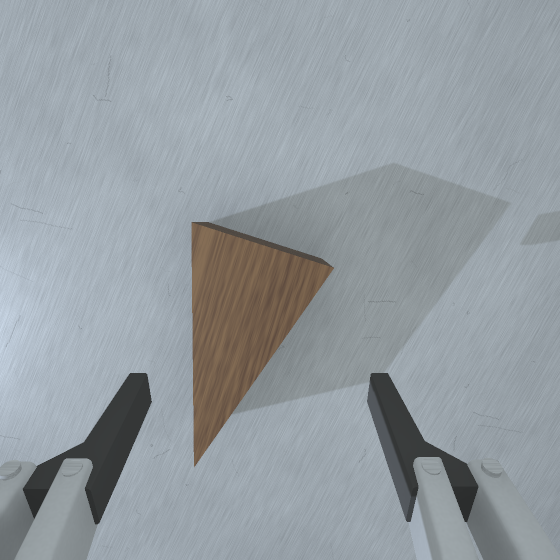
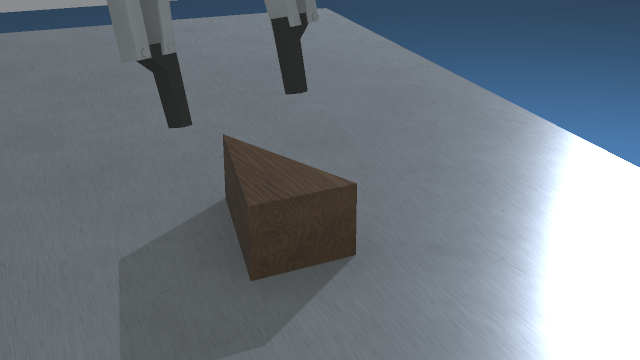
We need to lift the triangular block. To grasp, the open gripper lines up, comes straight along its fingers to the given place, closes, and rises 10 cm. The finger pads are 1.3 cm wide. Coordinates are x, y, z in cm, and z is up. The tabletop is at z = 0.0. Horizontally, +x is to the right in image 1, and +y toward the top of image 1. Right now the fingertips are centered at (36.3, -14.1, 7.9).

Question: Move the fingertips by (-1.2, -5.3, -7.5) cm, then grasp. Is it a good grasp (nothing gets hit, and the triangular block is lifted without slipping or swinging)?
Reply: Yes

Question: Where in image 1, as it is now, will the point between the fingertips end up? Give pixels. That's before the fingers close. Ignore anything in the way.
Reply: (244, 419)

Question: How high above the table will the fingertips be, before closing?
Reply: 0.4 cm
